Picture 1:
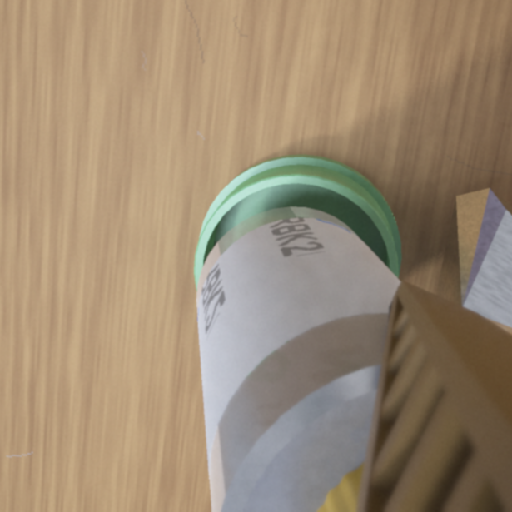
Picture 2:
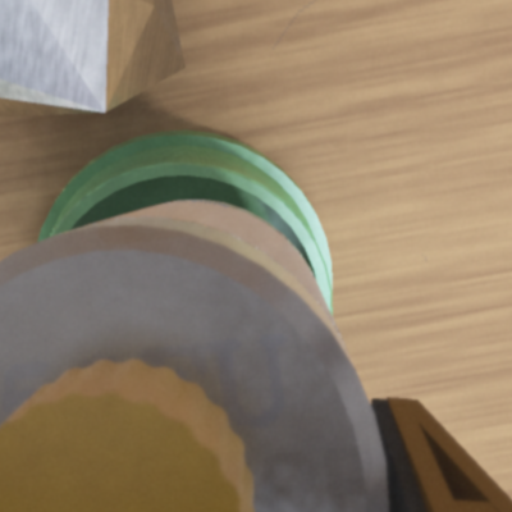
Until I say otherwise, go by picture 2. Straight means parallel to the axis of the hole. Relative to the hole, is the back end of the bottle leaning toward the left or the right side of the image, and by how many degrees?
Toward the left side, 5 degrees
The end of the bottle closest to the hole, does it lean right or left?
It leans right.
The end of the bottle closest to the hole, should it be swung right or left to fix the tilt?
It should be swung left.
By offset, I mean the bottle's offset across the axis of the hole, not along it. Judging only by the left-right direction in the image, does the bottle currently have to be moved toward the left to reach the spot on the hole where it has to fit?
Yes
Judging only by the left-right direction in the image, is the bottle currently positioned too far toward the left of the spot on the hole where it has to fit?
No
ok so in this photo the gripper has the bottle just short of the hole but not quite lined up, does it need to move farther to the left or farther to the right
farther to the left
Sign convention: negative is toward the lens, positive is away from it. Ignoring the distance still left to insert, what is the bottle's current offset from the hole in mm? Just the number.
1.3
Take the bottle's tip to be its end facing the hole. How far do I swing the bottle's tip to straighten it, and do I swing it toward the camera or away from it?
14°, toward the camera
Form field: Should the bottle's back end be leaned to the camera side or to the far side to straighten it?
The back end should be leaned 14° to the far side.
